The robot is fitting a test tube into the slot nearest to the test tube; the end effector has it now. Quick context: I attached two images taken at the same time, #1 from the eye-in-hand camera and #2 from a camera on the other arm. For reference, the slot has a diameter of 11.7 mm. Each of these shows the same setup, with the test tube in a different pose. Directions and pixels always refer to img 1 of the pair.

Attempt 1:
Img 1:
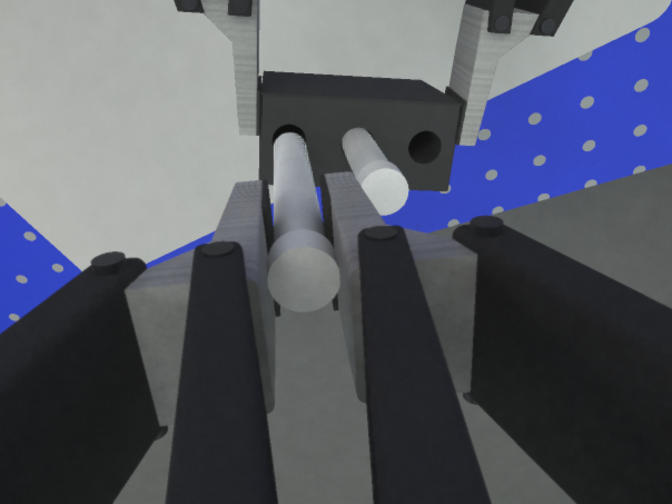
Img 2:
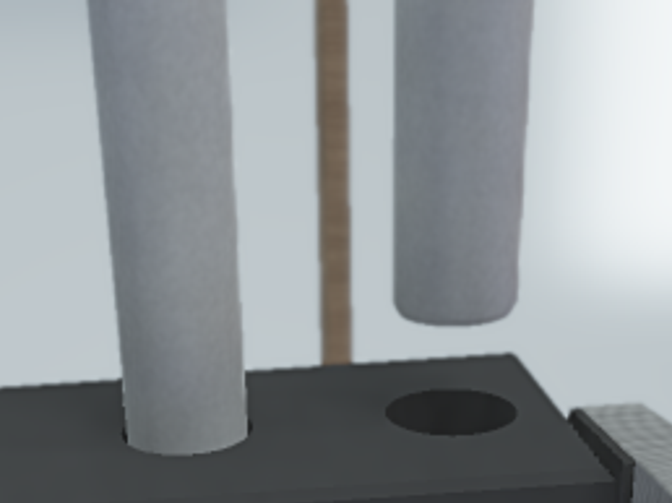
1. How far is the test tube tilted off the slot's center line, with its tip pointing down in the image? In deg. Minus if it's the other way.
0
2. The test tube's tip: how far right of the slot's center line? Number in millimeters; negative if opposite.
0.0
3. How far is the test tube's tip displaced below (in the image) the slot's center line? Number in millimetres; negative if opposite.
0.1
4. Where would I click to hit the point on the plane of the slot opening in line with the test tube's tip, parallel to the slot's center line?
x=289, y=141
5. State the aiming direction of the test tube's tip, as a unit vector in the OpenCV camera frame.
[-0.08, -0.42, 0.90]

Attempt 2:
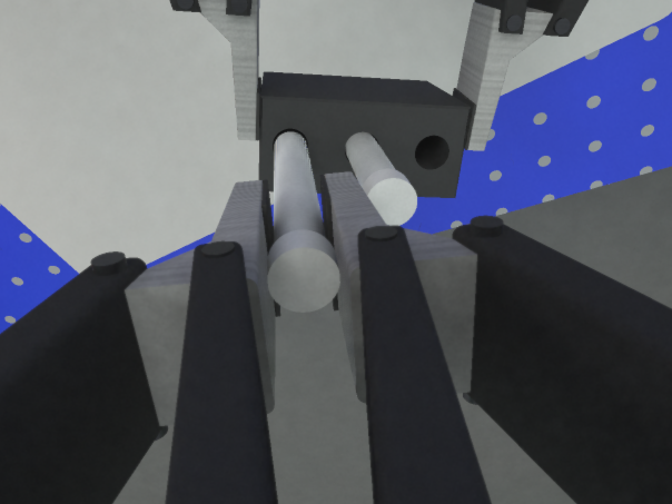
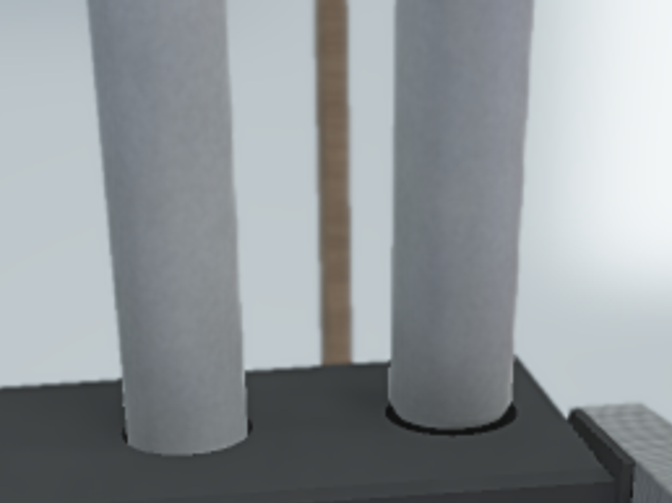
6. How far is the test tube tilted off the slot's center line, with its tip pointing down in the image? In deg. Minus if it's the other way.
0
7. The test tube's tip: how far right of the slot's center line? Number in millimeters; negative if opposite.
0.0
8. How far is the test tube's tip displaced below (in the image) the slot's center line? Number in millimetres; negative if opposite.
0.3
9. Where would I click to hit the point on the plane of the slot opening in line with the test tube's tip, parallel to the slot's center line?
x=290, y=147
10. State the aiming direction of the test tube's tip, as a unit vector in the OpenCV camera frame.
[-0.08, -0.43, 0.90]

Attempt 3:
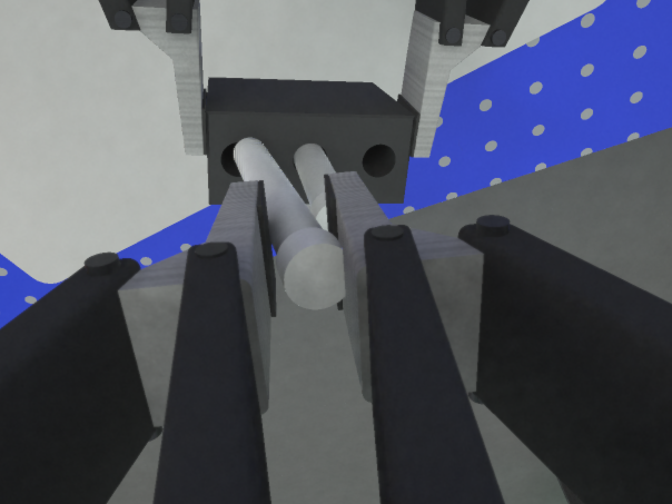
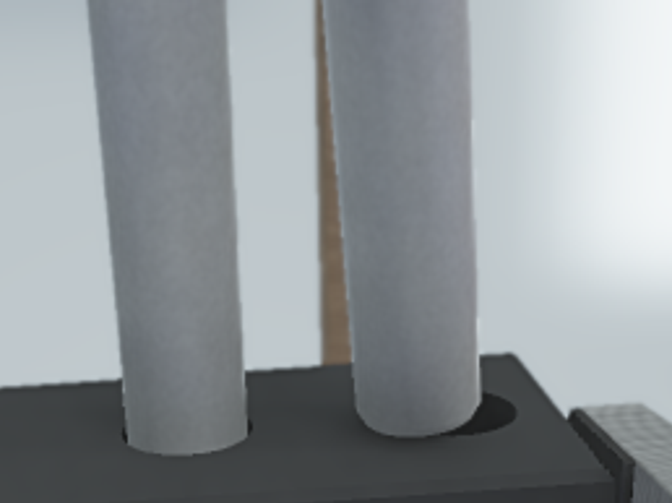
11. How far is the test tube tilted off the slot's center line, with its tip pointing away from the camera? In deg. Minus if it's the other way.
3
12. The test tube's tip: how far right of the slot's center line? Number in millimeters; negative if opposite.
3.7
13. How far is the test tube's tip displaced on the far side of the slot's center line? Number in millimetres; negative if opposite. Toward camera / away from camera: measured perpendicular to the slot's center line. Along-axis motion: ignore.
-2.2
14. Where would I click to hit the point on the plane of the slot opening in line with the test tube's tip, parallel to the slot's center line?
x=249, y=152
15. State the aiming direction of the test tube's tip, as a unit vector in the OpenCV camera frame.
[-0.25, -0.40, 0.88]

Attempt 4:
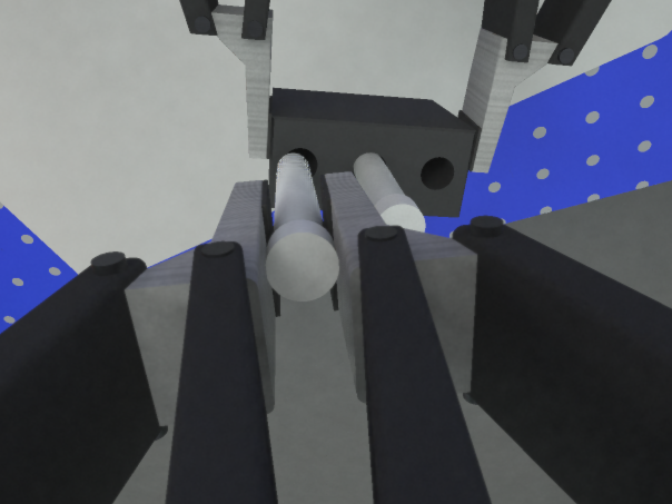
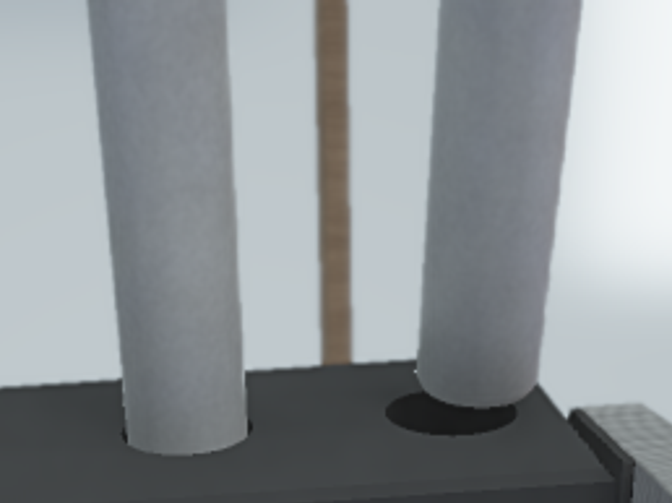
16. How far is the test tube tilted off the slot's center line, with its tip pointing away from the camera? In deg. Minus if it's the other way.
6
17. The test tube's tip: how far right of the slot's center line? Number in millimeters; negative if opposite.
-2.4
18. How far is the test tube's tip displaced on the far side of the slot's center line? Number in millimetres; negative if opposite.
0.3
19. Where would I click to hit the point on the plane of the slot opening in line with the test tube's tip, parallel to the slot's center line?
x=293, y=166
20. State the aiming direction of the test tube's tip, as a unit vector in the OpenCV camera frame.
[-0.07, -0.33, 0.94]

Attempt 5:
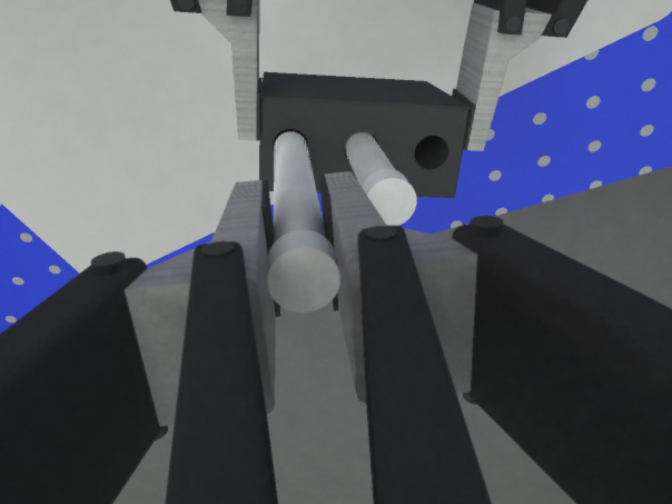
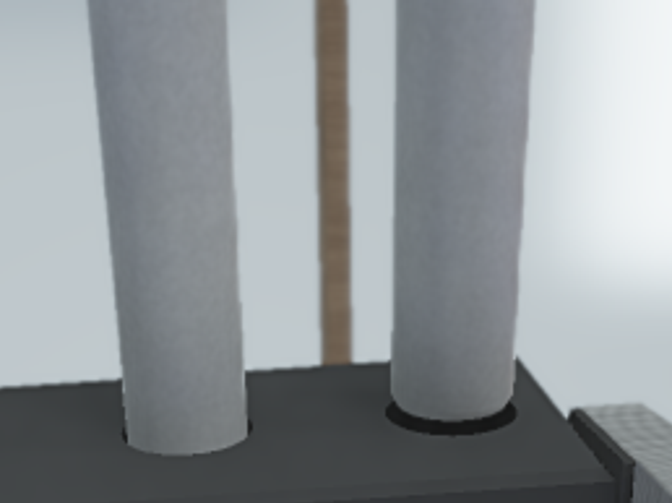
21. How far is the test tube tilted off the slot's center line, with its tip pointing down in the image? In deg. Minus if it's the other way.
0
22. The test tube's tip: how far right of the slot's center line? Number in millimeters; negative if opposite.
0.0
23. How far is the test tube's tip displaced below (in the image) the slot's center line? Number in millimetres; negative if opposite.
0.0
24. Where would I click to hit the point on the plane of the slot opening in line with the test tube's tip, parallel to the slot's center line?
x=290, y=146
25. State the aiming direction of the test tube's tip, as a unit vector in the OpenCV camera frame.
[-0.08, -0.43, 0.90]

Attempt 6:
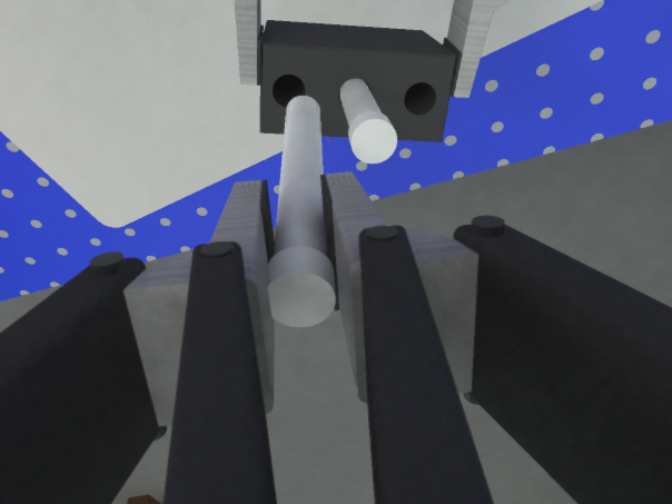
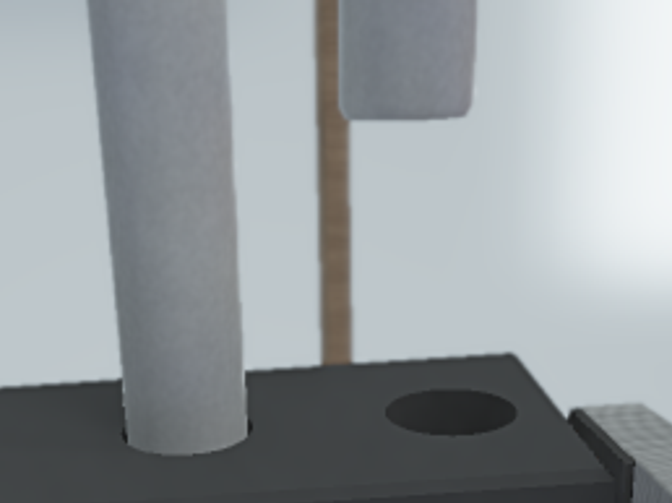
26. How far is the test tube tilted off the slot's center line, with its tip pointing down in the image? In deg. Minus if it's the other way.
-5
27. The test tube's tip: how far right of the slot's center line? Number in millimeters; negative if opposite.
4.5
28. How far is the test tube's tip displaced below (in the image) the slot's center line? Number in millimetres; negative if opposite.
0.2
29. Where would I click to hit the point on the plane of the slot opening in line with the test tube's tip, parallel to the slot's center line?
x=301, y=91
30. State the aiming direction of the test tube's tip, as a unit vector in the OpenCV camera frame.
[-0.02, -0.58, 0.82]
